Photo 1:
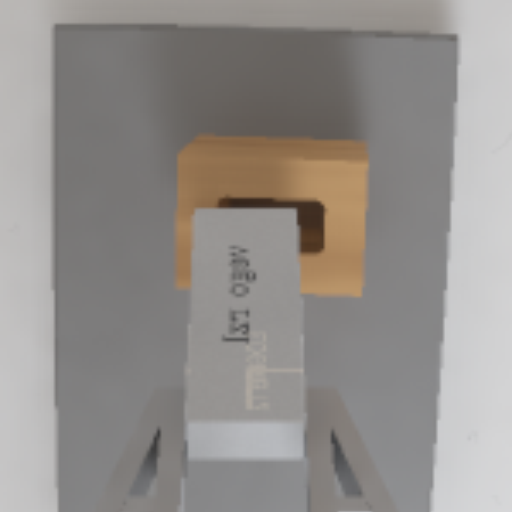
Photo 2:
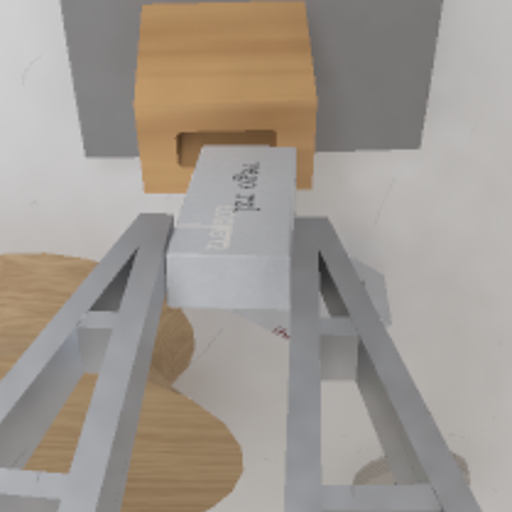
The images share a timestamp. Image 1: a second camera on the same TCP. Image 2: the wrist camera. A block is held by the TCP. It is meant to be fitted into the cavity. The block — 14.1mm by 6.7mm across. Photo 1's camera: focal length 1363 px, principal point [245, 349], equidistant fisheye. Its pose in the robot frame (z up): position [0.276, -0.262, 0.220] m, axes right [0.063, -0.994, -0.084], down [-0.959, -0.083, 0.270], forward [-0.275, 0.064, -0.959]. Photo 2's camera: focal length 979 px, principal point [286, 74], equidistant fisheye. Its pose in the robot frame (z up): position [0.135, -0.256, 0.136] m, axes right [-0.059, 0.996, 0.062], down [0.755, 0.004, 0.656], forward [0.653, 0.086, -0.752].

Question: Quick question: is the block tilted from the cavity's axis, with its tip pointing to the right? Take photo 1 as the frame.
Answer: no
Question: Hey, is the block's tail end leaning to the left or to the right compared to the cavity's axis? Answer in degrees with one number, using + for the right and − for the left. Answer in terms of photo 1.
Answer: 4
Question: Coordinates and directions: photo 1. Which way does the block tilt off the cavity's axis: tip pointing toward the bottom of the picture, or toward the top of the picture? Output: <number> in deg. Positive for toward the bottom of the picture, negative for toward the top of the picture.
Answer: -28
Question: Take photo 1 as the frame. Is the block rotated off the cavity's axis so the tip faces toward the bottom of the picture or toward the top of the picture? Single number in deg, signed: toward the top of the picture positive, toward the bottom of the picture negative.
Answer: 28
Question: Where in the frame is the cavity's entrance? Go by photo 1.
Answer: [270, 225]
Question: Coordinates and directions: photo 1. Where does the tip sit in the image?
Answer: [245, 226]
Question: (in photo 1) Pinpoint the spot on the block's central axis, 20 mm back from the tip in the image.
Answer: [245, 324]
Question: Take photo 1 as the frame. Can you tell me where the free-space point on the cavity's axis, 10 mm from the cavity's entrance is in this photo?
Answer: [265, 239]
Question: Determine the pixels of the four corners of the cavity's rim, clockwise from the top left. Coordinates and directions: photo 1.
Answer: [217, 196], [325, 200], [323, 255], [216, 250]
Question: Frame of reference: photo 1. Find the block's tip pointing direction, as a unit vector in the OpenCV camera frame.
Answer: [0.00, -0.69, 0.73]
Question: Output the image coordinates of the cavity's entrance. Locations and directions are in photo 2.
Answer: [226, 149]
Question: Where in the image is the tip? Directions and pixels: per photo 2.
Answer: [249, 167]
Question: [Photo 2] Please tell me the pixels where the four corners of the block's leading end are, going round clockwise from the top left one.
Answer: [201, 144], [296, 146], [296, 188], [202, 187]
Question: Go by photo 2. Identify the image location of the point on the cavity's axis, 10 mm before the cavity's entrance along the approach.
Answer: [228, 198]
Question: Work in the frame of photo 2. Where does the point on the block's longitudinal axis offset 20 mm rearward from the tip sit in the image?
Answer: [240, 216]
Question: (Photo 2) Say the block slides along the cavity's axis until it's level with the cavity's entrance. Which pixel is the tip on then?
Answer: [248, 150]
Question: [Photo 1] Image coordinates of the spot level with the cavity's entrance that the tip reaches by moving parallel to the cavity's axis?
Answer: [247, 222]
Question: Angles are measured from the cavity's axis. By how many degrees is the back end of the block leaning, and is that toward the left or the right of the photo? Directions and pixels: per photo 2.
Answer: 5°, toward the left.
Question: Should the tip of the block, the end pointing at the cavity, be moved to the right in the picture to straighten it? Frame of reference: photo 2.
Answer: No
